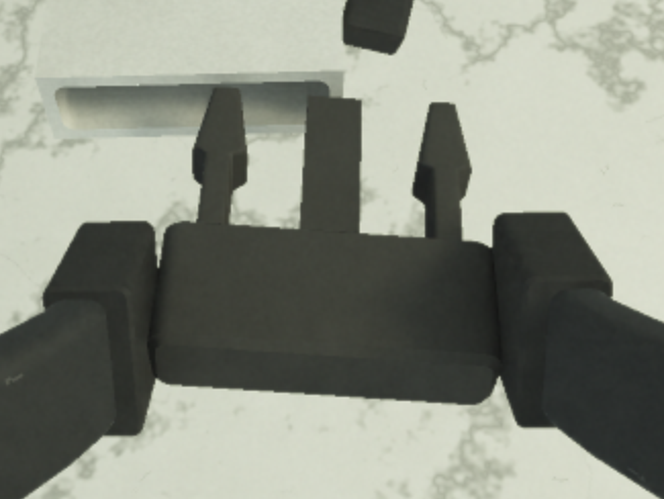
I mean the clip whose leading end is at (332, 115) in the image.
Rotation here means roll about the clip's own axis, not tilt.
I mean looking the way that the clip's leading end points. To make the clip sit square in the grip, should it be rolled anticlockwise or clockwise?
Anticlockwise
